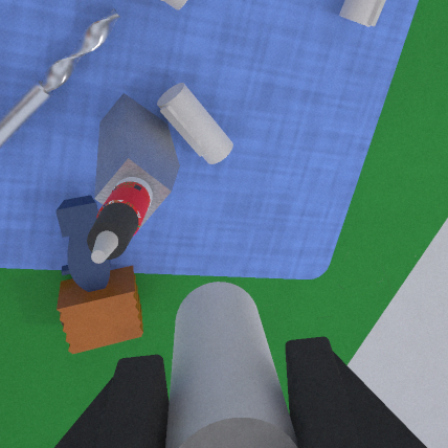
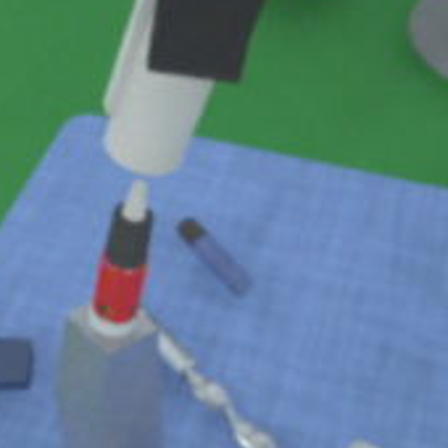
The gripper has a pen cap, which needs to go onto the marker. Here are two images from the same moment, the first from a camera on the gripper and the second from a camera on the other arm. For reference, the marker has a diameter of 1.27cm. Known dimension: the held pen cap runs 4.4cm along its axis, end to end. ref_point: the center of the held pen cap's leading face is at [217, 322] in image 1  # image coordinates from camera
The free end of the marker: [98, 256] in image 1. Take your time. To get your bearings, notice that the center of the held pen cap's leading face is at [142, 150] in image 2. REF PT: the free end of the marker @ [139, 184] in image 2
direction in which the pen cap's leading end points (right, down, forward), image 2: [-0.28, 0.75, 0.60]
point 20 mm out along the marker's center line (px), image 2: [152, 121]
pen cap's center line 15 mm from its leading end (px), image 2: [162, 95]
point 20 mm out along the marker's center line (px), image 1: [76, 296]
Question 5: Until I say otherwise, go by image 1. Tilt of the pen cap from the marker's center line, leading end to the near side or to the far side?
far side
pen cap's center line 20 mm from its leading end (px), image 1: [223, 375]
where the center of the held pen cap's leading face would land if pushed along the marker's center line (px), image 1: [218, 256]
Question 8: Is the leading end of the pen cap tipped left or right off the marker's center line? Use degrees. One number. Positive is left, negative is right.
1.3
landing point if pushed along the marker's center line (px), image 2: [121, 256]
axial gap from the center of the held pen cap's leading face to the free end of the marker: 30.5 mm
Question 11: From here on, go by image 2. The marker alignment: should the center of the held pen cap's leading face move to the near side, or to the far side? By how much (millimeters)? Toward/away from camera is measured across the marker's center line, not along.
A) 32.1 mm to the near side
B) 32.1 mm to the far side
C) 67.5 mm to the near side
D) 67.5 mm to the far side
B
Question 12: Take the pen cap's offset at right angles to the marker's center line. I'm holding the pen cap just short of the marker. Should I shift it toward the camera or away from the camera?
I should shift it away from the camera.
